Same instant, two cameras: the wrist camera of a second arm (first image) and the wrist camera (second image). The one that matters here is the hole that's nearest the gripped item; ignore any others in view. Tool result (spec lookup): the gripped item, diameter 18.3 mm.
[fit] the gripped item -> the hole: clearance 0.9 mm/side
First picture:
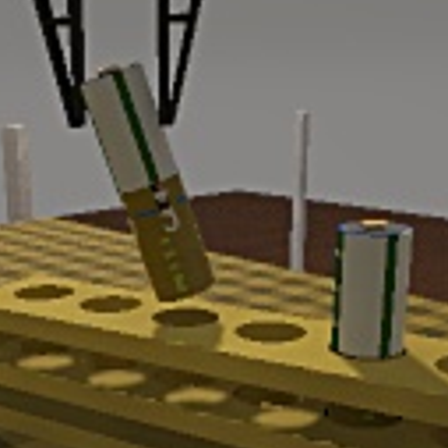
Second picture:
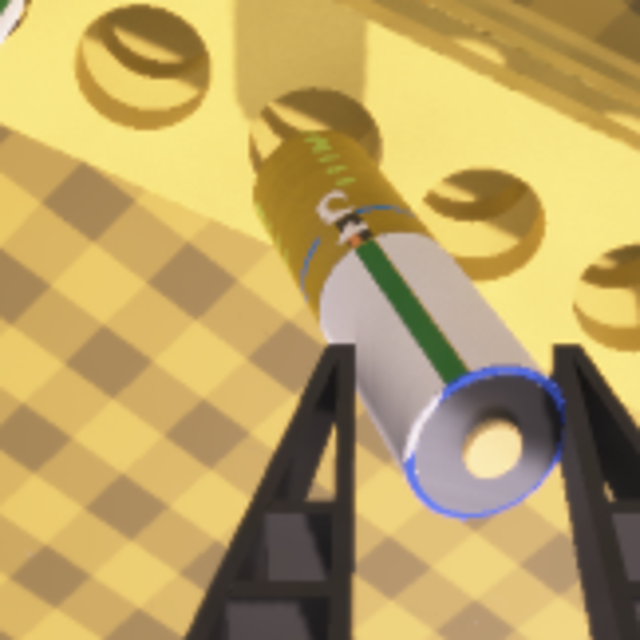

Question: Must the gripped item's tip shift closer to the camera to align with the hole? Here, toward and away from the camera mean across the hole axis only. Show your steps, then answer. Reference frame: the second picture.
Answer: The second picture: tip at (313, 187), hole at (315, 149)
The first picture: tip at (186, 290), hole at (185, 316)
Let g be the gap along the axis, d the offset away from the second picture's camera, and s the offset to the right in the second picture
s ≈ 0.1 mm
In the second picture it looks 5.5 mm out along the axis: 0.46 g + 0.89 d = 5.5
In the first picture it looks 7.8 mm out along the axis: 0.96 g + 0.27 d + 0.05 s = 7.8
Solving: g = 7.5 mm, d = 2.3 mm
=> yes

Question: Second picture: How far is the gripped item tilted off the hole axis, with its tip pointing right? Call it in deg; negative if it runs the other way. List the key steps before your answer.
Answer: Tip at (313, 187)
50 mm back along its center line: (437, 368)
If it were straight, that would be at (297, 403)
The difference has a component of 137.2 px right
At about 8.9 px/mm, that's 137.2 / 8.9 = 15.4 mm
Its rear end leans asin(15.4 / 50) = 18° that way, so its tip points left
=> -18

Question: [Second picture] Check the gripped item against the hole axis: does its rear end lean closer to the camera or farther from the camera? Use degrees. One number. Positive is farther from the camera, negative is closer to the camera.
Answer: -5
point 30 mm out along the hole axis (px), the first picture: (184, 215)
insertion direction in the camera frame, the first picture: [0.02, 0.95, 0.32]
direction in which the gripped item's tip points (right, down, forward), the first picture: [0.34, 0.89, 0.32]
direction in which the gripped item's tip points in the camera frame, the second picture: [-0.31, -0.31, 0.90]
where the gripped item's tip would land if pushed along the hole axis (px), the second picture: (315, 163)
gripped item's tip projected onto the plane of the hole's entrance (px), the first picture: (186, 314)

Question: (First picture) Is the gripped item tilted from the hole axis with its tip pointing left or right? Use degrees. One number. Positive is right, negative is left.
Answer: +19
